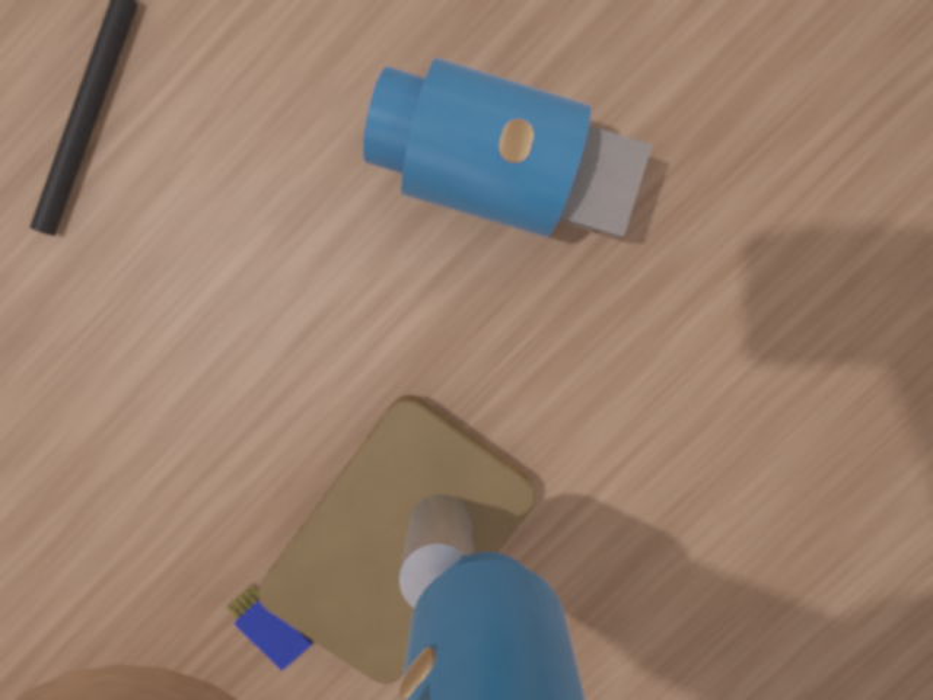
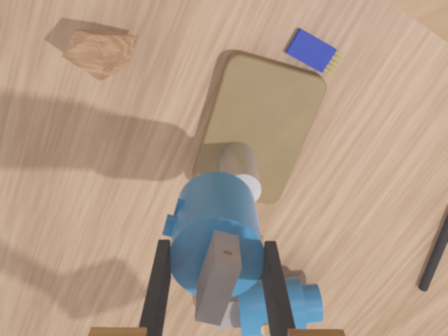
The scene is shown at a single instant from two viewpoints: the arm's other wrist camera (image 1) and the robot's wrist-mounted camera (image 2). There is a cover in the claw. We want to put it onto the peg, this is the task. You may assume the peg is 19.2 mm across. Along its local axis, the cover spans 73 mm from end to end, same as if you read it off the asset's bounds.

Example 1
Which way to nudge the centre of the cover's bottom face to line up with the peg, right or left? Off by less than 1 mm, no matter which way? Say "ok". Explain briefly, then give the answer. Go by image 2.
Leading end at [215, 195], peg at [241, 191]
Gap along the axis ≈ 1.7 mm
Pushed straight on, it lands at [215, 193]
Its miss has a component of 26.2 px left
Scale that way ≈ 2.03 px/mm
Offset = 26.2 / 2.03 = 12.9 mm
Answer: right
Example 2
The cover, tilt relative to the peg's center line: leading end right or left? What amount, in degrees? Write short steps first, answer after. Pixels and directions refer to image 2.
Leading end at [215, 195]
50 mm back along its center line: [216, 254]
If it were straight, that would be at [219, 267]
The difference has a component of 1.4 px left
At about 2.61 px/mm, that's 1.4 / 2.61 = 0.5 mm
Its rear end leans asin(0.5 / 50) = 1° that way, so its leading end points right
Answer: right, 1°
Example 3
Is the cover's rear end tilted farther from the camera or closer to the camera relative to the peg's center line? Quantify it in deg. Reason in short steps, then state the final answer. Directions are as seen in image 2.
Leading end at [215, 195]
50 mm back along its center line: [216, 254]
If it were straight, that would be at [219, 267]
The difference has a component of 12.0 px closer to the camera
At about 1.97 px/mm, that's 12.0 / 1.97 = 6.1 mm
Its rear end leans asin(6.1 / 50) = 7° that way, so its leading end points farther from the camera
Answer: closer, 7°
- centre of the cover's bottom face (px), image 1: [486, 595]
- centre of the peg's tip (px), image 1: [437, 580]
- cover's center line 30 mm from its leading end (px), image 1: [491, 689]
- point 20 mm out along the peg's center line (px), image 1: [434, 625]
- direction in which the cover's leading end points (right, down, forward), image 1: [0.00, -0.24, 0.97]
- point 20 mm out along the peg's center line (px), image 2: [245, 215]
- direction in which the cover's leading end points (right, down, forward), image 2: [-0.03, -0.39, 0.92]
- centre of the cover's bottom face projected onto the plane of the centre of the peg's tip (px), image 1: [486, 592]
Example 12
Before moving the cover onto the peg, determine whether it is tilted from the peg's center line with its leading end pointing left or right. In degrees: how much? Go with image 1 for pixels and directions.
right, 1°
